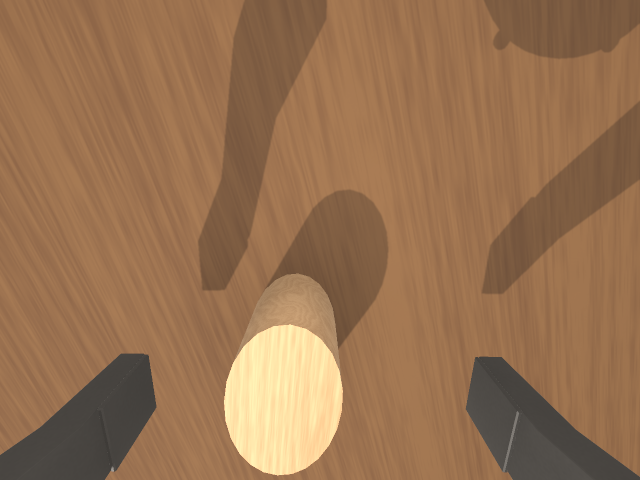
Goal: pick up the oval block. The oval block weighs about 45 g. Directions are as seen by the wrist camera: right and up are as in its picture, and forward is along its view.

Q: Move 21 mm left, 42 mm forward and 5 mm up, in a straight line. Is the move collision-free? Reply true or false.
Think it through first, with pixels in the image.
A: Path of the gripper's tip: (312, 382) to (272, 330)
Height above the table: 34 mm to -8 mm
After 39 mm, a finger hits the table at (399, 318).
Answer: false
